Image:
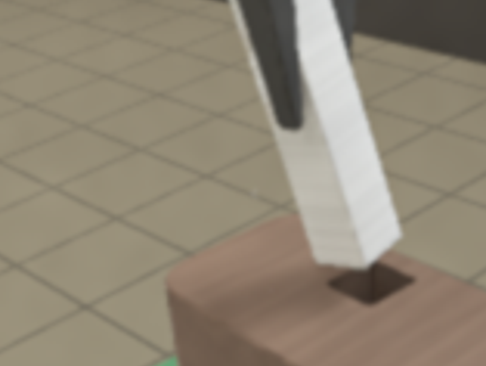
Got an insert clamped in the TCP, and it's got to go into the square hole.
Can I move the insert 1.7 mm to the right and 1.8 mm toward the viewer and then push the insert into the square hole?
No. Tilt the insert's back end 12° to the right and 4° toward the viewer, pivoting on its lower end. Turn it 10° clockwise, as seen from its back end. Then make that move, and push it straight in.
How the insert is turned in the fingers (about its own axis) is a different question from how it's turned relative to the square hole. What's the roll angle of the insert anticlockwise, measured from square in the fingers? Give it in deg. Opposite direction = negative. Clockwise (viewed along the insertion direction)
-10
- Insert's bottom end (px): (359, 251)
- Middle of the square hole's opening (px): (371, 281)
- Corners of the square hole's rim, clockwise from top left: (322, 283), (371, 257), (419, 280), (369, 307)
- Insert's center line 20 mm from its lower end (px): (329, 157)
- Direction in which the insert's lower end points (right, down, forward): [0.30, 0.91, 0.30]
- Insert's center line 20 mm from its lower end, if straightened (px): (351, 156)
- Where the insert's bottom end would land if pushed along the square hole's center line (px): (361, 277)
